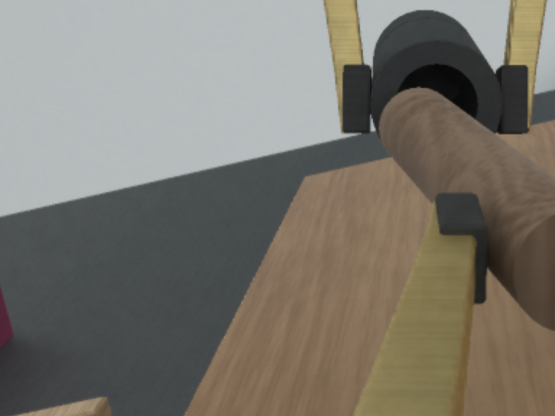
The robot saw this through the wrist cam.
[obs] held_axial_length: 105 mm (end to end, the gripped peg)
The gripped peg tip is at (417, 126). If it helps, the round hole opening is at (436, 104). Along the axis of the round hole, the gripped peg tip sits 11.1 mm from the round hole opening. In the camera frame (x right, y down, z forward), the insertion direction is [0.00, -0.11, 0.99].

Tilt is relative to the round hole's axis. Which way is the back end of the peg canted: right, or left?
It's canted right.

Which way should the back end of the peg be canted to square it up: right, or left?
It should be canted left.

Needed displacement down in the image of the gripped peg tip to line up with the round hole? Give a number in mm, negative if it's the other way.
-3.2

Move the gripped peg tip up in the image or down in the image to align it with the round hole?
up

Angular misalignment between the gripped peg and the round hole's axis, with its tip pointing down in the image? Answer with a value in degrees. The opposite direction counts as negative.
-1

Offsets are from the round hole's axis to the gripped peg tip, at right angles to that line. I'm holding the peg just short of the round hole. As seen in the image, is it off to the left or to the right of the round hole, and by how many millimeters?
To the left, 5.0 mm

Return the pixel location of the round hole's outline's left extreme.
(395, 104)

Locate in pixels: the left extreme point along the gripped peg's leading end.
(378, 128)

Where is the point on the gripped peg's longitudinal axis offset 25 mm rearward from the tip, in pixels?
(443, 150)

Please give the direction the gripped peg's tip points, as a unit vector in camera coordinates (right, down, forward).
[-0.19, -0.12, 0.97]

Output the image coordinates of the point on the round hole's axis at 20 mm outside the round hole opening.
(440, 120)

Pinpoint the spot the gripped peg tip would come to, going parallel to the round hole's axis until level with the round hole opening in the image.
(416, 117)
